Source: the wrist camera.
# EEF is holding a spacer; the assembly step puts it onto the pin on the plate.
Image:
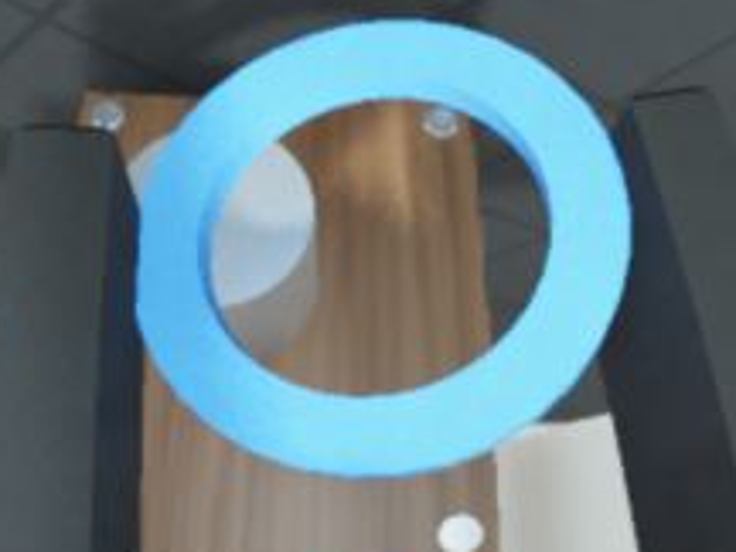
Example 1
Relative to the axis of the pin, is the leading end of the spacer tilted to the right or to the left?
Right
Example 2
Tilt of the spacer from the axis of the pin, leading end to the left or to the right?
Right
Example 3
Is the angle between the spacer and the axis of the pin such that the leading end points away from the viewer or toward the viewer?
Toward
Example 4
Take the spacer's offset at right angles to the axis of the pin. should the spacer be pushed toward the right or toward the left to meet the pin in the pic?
toward the left
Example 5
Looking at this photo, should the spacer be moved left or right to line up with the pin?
It should be moved left.
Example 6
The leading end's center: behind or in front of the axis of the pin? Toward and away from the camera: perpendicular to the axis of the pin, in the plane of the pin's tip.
In front
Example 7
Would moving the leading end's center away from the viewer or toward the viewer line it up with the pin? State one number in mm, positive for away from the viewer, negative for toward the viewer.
15.3
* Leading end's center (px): (377, 241)
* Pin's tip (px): (210, 211)
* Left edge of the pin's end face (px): (110, 223)
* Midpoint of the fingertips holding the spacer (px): (370, 172)
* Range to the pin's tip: 10.5 cm
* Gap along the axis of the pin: 20.4 mm
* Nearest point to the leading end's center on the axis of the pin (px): (183, 135)
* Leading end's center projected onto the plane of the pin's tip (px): (371, 300)
